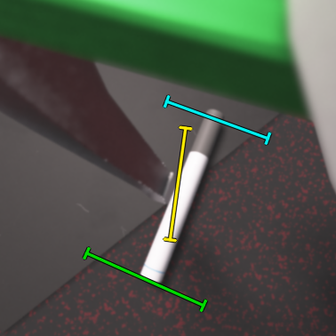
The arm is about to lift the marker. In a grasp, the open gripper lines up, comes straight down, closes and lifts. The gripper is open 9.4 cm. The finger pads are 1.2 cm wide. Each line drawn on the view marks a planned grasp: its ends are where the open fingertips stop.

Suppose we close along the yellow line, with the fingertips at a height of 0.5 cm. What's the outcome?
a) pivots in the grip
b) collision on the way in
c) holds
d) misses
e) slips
b
